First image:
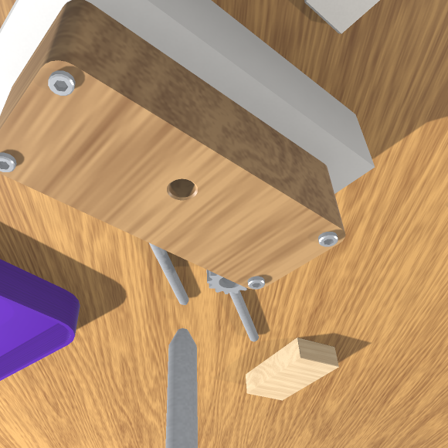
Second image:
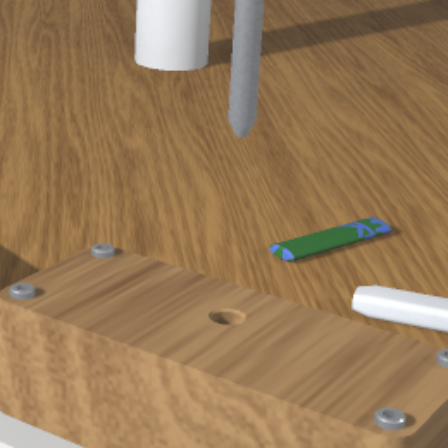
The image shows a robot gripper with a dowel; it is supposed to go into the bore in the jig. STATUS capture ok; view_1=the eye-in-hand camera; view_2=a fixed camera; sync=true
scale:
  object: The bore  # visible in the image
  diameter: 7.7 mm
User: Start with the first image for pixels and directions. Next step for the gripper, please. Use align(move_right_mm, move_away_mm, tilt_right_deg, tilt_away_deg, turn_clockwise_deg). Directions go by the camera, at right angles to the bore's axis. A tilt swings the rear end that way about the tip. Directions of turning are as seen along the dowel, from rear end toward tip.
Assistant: align(-0.5, 0.3, 0, 0, 0)
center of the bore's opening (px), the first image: [182, 189]
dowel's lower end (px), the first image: [182, 330]
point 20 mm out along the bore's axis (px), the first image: [181, 246]
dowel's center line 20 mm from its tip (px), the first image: [181, 424]
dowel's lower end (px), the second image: [241, 135]
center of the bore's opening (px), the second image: [227, 316]
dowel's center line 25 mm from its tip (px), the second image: [248, 25]
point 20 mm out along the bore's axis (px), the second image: [232, 235]
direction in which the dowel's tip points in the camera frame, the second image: [-0.04, 0.96, 0.26]
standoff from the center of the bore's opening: 43.7 mm
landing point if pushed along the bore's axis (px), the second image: [229, 316]
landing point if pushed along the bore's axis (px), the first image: [184, 189]
